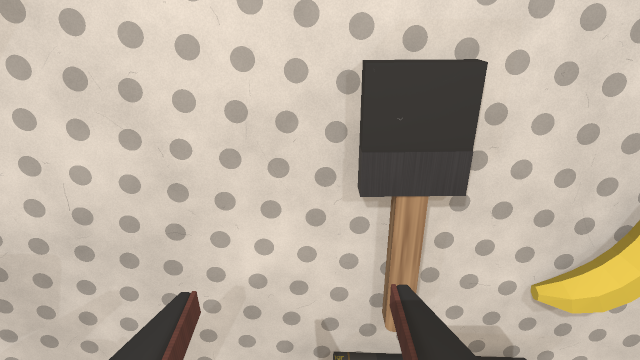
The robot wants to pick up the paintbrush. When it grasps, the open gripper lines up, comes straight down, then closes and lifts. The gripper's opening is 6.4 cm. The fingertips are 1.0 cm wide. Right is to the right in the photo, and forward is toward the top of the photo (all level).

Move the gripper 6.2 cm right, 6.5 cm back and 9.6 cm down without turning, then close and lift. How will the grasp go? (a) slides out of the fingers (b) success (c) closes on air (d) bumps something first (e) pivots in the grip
b

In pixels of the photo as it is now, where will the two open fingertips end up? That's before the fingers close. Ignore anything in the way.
(350, 273) and (449, 269)
